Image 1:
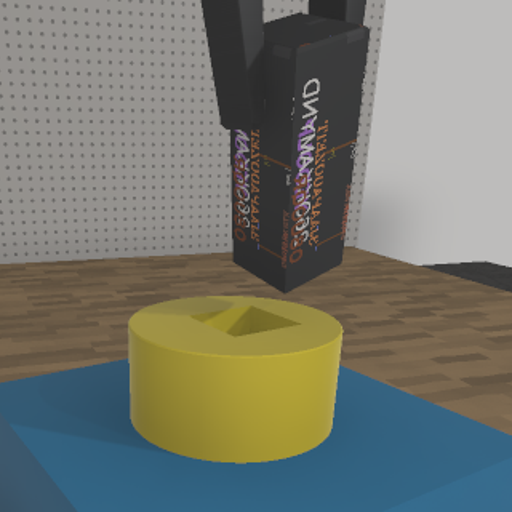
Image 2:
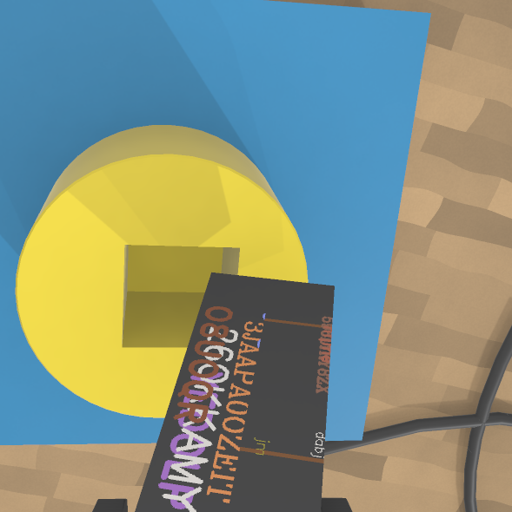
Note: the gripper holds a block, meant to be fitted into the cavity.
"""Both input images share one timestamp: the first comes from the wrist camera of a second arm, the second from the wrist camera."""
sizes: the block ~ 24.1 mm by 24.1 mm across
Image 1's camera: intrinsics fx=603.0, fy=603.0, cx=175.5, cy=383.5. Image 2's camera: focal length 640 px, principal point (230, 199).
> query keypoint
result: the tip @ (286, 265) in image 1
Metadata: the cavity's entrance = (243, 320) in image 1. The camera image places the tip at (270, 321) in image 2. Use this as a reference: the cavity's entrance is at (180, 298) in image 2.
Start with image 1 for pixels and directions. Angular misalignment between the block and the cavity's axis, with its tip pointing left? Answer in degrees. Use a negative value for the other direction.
-2
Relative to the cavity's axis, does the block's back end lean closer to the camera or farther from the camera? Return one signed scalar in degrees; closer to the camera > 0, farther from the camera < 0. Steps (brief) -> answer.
If it were straight, the block would be seen about 79° from end-on
It's seen about 57° from end-on
Its back end leans 79 - 57 = 22° closer to the camera, so its tip points farther from the camera
=> 22
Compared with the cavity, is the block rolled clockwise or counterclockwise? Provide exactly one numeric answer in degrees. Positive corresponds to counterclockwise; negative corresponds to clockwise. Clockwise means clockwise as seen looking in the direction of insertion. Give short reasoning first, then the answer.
Across its tip, its midline runs from (259, 278) to (311, 252)
Matched to the cavity, that would run from (258, 277) to (313, 253)
So it's rolled about 4° counterclockwise
=> 4
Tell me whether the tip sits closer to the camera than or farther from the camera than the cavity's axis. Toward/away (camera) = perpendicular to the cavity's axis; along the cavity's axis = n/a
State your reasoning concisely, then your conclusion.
Image 1: tip at (286, 265), cavity at (243, 320)
Image 2: tip at (270, 321), cavity at (180, 298)
Let g be the gap along the axis, d the offset away from image 1's camera, and s the offset to the right in image 1
s ≈ 12.2 mm
In image 1 it looks 17.8 mm out along the axis: 0.96 g + 0.27 d - 0.01 s = 17.8
In image 2 it looks 6.5 mm out along the axis: 0.45 g - 0.61 d + 0.65 s = 6.5
Solving: g = 14.9 mm, d = 13.3 mm
=> farther
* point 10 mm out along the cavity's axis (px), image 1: (245, 288)
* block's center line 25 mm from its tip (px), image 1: (290, 191)
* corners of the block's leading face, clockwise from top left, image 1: (236, 264), (287, 239), (337, 266), (284, 294)
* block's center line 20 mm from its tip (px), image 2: (257, 398)
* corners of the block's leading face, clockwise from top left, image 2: (216, 273), (329, 285), (321, 366), (218, 353)
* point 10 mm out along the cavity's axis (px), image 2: (181, 319)
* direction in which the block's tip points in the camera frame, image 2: [0.17, -0.53, 0.83]
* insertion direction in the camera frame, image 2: [-0.11, -0.31, 0.94]
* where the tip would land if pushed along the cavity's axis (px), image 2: (259, 289)
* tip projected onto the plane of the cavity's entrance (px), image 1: (283, 310)
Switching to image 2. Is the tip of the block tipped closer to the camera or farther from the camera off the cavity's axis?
closer
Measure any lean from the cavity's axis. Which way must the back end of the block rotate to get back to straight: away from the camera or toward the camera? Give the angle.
Toward the camera, 12°
